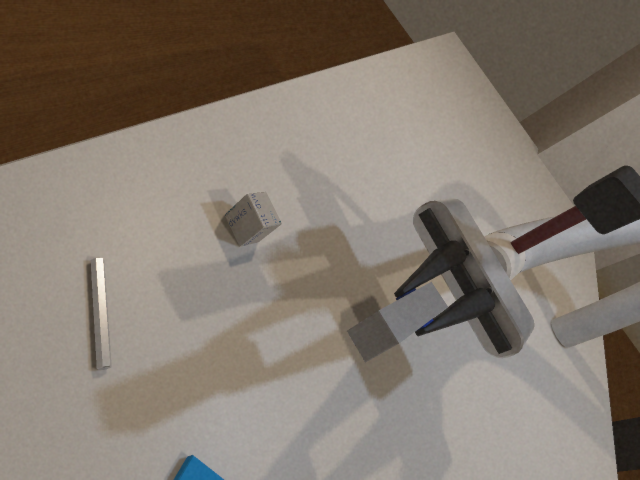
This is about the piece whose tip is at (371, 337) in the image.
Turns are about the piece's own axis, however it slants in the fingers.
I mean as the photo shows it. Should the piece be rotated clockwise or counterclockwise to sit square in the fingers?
Clockwise

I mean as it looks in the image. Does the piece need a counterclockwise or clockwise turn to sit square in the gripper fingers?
Clockwise
